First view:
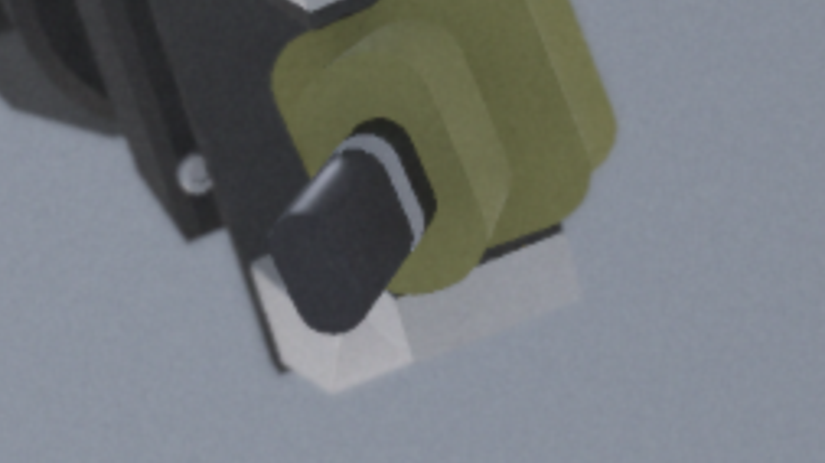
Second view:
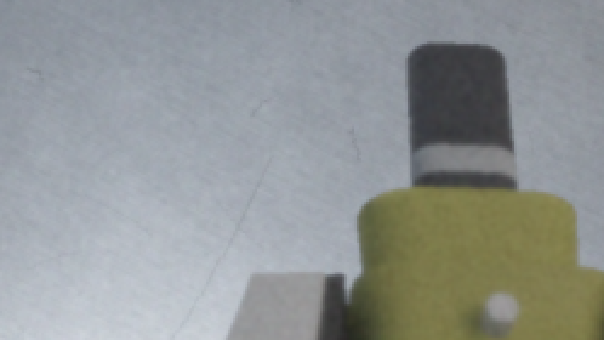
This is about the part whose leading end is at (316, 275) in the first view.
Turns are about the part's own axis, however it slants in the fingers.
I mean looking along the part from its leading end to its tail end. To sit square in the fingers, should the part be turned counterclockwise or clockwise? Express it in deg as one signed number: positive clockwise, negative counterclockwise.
8

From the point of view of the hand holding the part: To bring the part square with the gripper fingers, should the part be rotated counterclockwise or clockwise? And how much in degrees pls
8 degrees counterclockwise

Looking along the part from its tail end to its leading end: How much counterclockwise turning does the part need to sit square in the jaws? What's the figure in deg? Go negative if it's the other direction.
8
